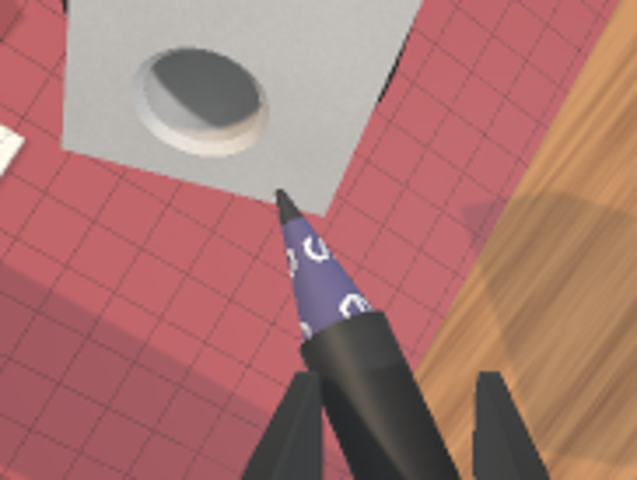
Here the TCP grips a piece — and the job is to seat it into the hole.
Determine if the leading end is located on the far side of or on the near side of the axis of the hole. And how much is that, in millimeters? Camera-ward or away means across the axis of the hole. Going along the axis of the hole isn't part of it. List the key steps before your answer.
Leading end at [278, 190], hole at [201, 105]
Gap along the axis ≈ 8.0 mm
Pushed straight in, it lands at [284, 151]
Its miss has a component of 27.0 px to the far side
Scale that way ≈ 5.31 px/mm
Offset = 27.0 / 5.31 = 5.1 mm
Answer: 5.1 mm to the far side
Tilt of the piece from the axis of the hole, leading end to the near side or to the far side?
near side
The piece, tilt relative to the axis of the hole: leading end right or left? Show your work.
Leading end at [278, 190]
30 mm back along its center line: [365, 385]
If it were straight, that would be at [255, 375]
The difference has a component of 119.0 px right
At about 8.01 px/mm, that's 119.0 / 8.01 = 14.9 mm
Its rear end leans asin(14.9 / 30) = 30° that way, so its leading end points left
Answer: left
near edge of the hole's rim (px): [206, 59]
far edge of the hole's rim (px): [196, 147]
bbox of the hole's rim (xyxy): [142, 57, 258, 148]
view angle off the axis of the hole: 42°
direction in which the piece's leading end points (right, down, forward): [-0.41, -0.88, 0.24]
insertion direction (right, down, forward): [0.01, -0.81, 0.59]
